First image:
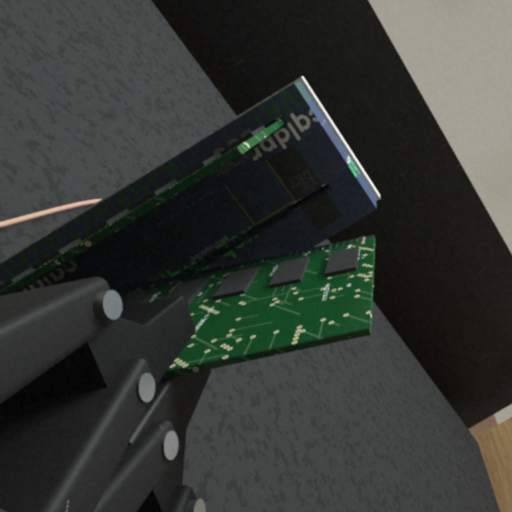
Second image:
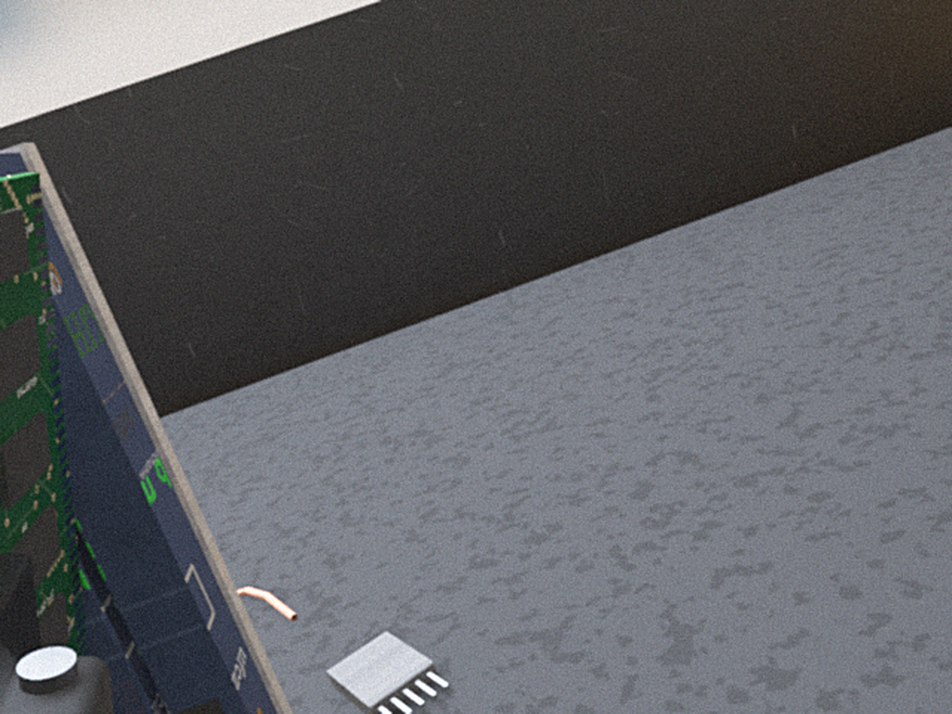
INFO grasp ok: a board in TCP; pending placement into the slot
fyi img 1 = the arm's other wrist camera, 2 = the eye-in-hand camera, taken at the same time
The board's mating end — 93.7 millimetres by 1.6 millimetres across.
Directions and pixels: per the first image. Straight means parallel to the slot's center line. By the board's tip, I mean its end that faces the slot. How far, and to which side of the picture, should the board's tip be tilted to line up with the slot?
2° to the left
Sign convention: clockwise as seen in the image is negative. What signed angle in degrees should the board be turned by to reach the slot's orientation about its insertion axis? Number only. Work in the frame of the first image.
20
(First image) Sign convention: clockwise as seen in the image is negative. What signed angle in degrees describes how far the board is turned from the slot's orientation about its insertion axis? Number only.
-20
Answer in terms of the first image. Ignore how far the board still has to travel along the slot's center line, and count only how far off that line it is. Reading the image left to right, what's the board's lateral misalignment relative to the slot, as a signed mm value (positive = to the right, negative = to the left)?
+7.7 mm
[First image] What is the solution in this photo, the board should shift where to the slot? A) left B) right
A
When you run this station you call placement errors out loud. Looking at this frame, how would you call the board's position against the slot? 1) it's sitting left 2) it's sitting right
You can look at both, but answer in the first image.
2
